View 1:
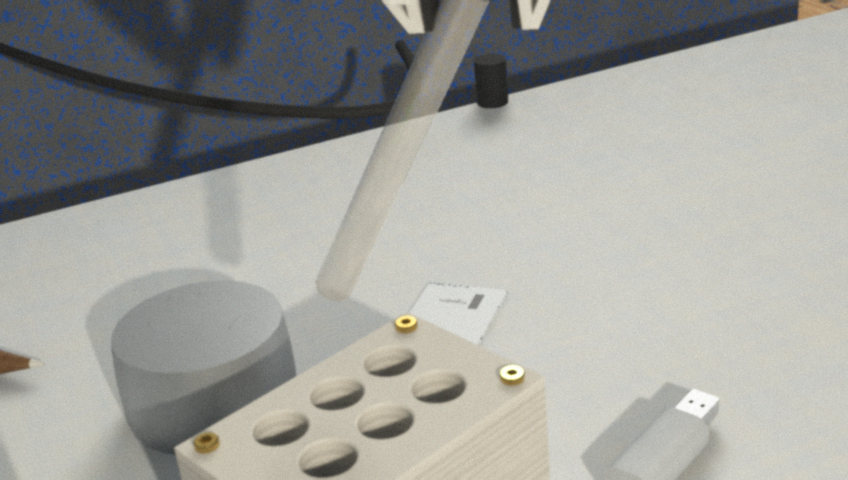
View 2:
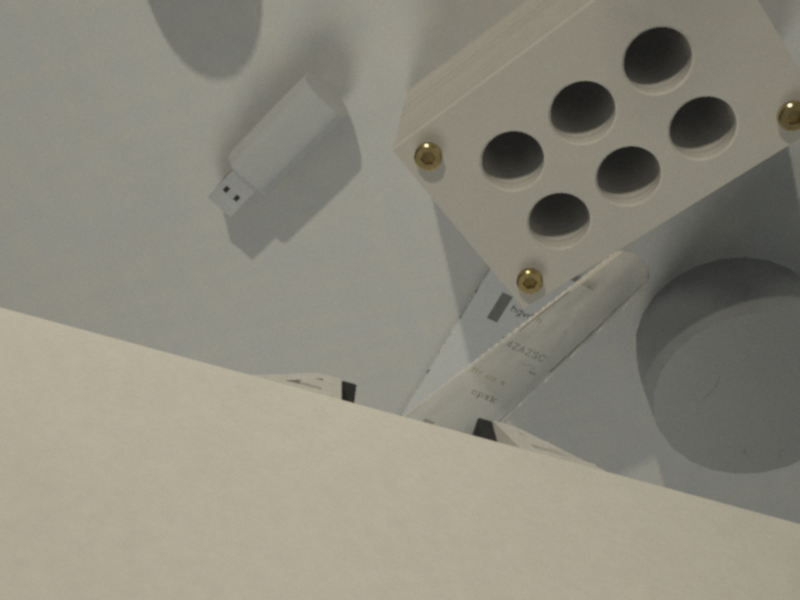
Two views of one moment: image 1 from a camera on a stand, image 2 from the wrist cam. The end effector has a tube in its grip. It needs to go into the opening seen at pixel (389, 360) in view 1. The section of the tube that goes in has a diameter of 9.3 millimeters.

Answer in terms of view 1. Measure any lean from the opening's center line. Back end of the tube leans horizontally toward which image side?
Right
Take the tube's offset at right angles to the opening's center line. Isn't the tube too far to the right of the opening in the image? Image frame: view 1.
No
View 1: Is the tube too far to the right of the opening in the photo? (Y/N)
N
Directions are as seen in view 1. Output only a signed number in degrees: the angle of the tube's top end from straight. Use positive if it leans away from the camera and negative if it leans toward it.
-9
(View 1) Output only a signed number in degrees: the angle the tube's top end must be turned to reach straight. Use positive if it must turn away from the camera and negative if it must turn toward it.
9
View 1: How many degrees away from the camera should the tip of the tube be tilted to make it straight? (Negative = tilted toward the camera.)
-9°
